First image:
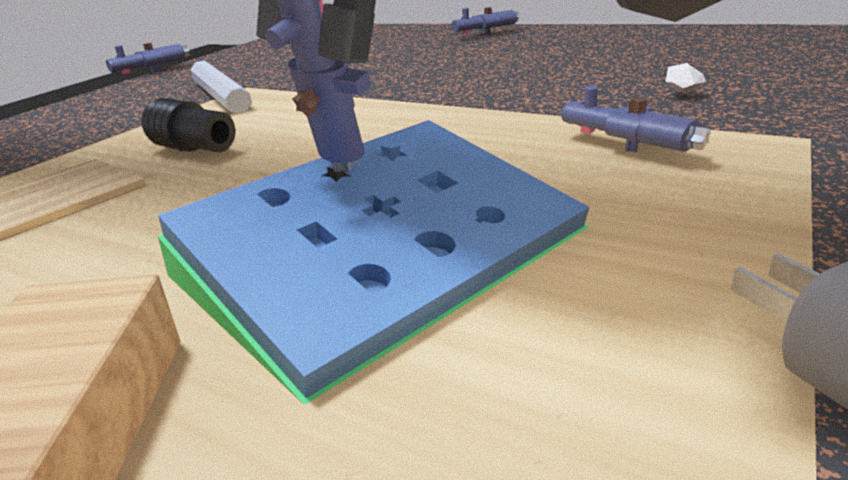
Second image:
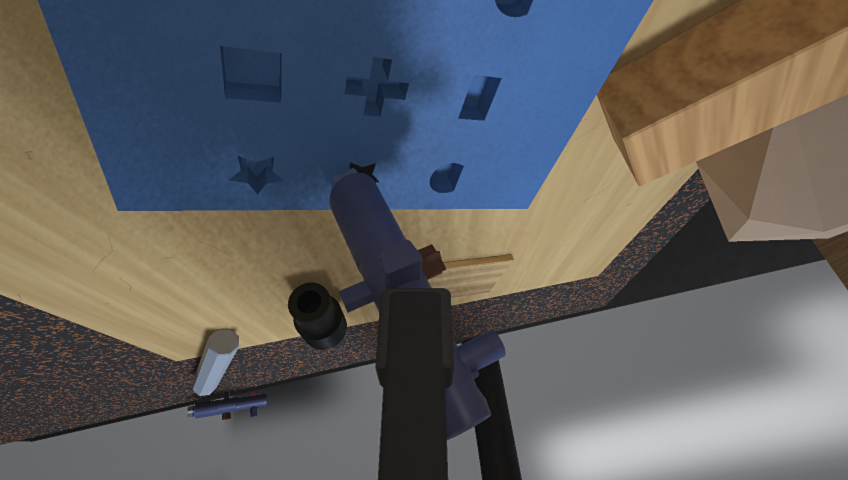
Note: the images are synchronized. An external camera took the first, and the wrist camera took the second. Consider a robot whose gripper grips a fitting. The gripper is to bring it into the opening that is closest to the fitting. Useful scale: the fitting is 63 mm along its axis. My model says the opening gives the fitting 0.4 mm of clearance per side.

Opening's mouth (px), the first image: [336, 173]
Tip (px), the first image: [345, 166]
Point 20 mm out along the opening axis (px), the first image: [334, 120]
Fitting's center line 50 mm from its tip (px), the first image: [305, 27]
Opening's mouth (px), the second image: [360, 176]
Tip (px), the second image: [345, 179]
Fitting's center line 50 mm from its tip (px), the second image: [434, 360]
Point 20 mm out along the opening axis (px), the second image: [375, 235]
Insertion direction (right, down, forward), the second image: [-0.26, -0.76, 0.60]
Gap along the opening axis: 1.3 mm
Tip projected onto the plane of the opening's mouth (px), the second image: [344, 176]
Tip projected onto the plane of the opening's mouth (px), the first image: [345, 169]

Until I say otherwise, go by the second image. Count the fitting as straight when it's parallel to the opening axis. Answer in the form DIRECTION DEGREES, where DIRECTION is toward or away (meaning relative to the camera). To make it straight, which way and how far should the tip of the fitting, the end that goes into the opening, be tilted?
away 8

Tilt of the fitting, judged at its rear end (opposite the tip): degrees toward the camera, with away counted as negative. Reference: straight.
-8°

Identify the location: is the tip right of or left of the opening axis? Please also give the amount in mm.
Left, 4.0 mm

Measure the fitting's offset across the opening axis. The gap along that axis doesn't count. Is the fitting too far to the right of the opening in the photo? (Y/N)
N

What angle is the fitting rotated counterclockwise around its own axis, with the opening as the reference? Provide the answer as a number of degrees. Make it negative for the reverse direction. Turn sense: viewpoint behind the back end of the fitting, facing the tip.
17

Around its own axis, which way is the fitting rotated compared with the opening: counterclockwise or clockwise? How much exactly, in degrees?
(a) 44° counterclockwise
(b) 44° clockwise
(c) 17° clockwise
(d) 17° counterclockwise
d

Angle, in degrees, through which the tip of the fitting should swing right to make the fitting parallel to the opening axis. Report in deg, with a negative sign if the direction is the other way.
11

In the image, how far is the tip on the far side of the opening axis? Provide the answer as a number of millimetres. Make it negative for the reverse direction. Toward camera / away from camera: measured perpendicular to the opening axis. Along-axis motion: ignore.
-1.1

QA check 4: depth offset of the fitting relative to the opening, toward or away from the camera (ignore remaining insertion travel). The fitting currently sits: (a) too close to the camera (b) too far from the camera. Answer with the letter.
a

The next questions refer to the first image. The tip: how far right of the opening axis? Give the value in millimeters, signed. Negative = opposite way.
3.3

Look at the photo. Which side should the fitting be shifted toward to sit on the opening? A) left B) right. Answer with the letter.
A
